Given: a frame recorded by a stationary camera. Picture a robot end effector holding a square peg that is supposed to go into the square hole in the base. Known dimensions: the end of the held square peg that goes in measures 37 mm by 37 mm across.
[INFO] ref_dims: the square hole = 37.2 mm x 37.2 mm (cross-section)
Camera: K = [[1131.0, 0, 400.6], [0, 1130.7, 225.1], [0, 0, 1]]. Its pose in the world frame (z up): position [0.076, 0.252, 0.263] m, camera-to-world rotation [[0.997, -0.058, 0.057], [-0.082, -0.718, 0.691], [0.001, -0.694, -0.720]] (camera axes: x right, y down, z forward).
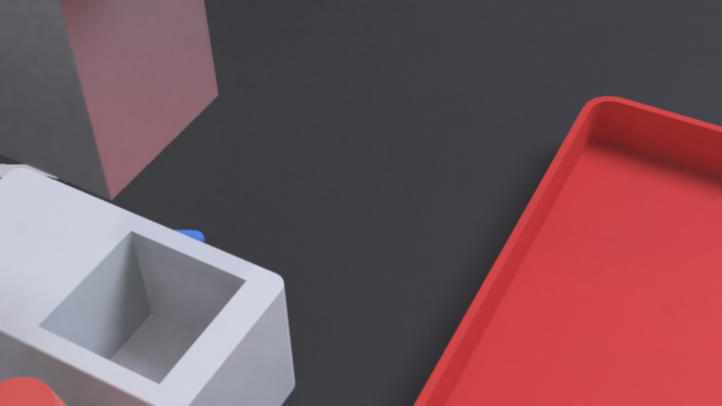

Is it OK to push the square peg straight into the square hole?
Yes. It's lined up and straight, so push it straight in.
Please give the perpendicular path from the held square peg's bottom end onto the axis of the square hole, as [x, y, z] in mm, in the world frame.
[0.0, 0.1, 0.0]
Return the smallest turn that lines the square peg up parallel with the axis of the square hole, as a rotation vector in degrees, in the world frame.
[0, 0, 0]
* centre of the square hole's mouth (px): [144, 302]
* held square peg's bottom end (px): [97, 117]
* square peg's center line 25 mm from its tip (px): [72, 21]
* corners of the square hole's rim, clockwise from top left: [131, 230], [246, 280], [159, 384], [37, 326]
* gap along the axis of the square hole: 61 mm
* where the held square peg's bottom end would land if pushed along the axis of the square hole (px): [144, 303]
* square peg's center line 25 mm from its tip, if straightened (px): [73, 21]
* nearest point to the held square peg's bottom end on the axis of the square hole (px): [97, 117]
